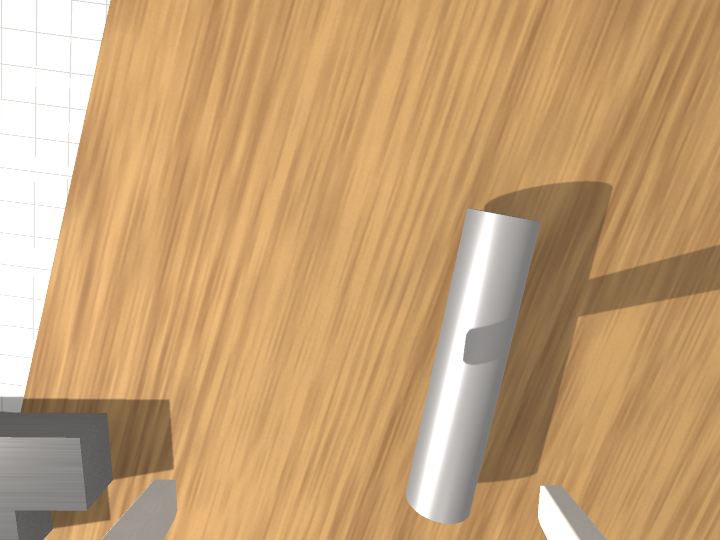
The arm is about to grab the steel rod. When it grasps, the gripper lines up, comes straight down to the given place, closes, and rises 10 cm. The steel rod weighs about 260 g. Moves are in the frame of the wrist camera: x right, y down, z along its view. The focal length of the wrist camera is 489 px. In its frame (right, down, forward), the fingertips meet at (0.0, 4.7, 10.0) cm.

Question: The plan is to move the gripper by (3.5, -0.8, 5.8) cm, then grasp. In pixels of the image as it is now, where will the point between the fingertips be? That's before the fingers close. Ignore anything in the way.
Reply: (466, 390)

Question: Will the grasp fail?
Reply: No.

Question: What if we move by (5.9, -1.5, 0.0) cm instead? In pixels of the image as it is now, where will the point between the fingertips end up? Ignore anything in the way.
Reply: (645, 425)
